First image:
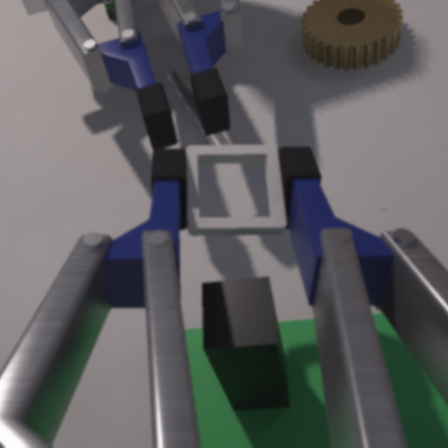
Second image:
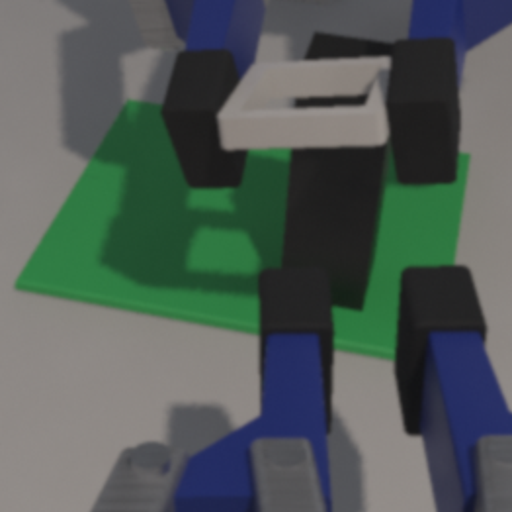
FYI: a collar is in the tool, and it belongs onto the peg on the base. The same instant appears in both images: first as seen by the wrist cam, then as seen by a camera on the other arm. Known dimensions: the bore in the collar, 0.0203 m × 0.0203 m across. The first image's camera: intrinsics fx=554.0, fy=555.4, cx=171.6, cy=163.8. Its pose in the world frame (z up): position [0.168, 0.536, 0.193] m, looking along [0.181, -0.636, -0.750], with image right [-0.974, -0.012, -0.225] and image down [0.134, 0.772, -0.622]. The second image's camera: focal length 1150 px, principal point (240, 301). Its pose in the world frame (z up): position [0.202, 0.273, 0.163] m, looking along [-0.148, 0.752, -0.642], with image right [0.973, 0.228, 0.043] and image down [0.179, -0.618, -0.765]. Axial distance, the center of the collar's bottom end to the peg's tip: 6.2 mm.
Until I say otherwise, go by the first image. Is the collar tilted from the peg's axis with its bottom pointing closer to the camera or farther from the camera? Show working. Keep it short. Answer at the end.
Bottom at (232, 193)
10 mm back along its center line: (235, 176)
If it were straight, that would be at (227, 172)
The difference has a component of 5.0 px closer to the camera
At about 2.84 px/mm, that's 5.0 / 2.84 = 1.8 mm
Its rear end leans asin(1.8 / 10) = 10° that way, so its bottom points farther from the camera
Answer: farther

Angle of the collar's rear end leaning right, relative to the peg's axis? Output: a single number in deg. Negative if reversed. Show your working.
Bottom at (232, 193)
10 mm back along its center line: (235, 176)
If it were straight, that would be at (227, 172)
The difference has a component of 6.5 px right
At about 3.64 px/mm, that's 6.5 / 3.64 = 1.8 mm
Its rear end leans asin(1.8 / 10) = 10° that way, so its bottom points left
Answer: 10

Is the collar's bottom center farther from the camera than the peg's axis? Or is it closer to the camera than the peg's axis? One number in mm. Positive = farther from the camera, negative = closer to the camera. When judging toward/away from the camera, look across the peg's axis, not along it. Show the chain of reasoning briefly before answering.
The first image: bottom at (232, 193), peg at (236, 311)
The second image: bottom at (316, 117), peg at (353, 59)
Let g be the gap along the axis, d the offset away from the first image's camera, and s the offset to the right in the first image
s ≈ 7.5 mm
In the first image it looks 31.6 mm out along the axis: 0.43 g + 0.9 d - 0.05 s = 31.6
In the second image it looks -10.0 mm out along the axis: 0.88 g - 0.46 d - 0.03 s = -10.0
Solving: g = 6.0 mm, d = 32.7 mm
Answer: 32.7
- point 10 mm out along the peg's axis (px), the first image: (231, 294)
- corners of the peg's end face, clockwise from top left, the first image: (201, 282), (269, 276), (276, 343), (202, 349)
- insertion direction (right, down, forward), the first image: [0.22, 0.62, 0.75]
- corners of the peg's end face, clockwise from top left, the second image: (314, 31), (406, 45), (394, 90), (296, 75)
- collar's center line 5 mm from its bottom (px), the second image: (313, 88)
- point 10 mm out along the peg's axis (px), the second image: (358, 11)
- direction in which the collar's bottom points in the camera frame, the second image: [0.13, 0.87, 0.48]
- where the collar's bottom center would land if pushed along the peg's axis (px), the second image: (313, 148)
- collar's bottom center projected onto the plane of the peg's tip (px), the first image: (235, 205)
